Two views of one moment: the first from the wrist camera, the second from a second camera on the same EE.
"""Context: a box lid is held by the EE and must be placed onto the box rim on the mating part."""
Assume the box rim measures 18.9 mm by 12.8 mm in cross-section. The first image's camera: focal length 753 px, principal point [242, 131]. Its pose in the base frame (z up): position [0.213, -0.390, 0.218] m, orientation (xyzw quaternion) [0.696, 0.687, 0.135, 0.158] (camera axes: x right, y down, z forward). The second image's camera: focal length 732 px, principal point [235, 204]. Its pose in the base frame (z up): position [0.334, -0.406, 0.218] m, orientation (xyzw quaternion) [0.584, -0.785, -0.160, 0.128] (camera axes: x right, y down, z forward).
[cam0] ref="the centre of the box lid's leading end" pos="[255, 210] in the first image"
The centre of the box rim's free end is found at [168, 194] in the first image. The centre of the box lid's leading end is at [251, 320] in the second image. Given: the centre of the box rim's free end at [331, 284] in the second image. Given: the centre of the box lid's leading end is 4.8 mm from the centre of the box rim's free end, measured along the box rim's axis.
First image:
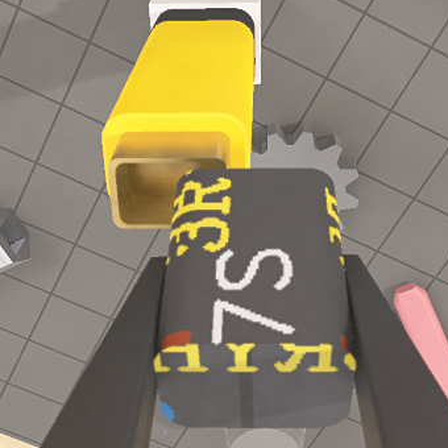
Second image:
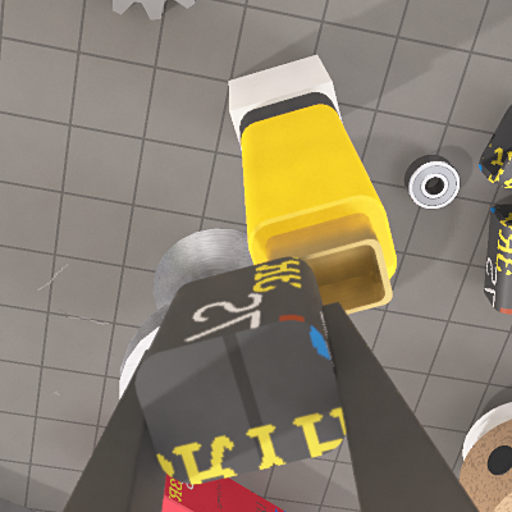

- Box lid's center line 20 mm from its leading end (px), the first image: [255, 315]
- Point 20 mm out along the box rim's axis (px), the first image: [151, 265]
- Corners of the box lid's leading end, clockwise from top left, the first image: [174, 167], [336, 166], [330, 249], [182, 250]
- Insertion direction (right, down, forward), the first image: [0.03, -0.41, 0.91]
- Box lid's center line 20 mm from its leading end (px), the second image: [245, 368]
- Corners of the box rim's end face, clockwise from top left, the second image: [266, 266], [378, 236], [394, 302], [286, 330]
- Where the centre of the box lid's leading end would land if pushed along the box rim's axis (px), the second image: [250, 304]
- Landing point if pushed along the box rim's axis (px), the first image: [256, 195]
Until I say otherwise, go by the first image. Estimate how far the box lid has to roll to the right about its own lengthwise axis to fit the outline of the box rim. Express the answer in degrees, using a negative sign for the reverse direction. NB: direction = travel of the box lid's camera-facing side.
0
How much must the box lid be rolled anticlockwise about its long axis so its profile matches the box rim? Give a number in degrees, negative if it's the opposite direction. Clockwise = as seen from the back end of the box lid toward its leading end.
0
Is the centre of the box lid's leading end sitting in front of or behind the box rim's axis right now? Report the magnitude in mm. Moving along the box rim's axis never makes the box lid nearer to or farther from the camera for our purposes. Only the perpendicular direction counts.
2 mm in front
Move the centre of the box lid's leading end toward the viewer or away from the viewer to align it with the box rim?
Away
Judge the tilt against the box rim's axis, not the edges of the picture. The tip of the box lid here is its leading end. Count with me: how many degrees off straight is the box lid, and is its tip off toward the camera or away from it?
14 degrees, toward the camera.
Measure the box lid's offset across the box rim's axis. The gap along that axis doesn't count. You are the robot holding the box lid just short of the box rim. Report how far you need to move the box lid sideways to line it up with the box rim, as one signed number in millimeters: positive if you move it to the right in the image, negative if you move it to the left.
-14 mm
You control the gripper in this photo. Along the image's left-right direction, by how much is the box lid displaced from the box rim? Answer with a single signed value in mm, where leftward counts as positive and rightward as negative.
-14 mm
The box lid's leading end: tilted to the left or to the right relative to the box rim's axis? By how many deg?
3° left
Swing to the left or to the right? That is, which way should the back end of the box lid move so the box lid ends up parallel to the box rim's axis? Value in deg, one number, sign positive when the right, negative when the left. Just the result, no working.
-3
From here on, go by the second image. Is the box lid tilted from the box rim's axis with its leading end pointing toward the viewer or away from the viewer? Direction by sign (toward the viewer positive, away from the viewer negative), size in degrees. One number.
-14
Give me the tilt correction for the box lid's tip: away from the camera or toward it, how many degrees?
Toward the camera, 14°
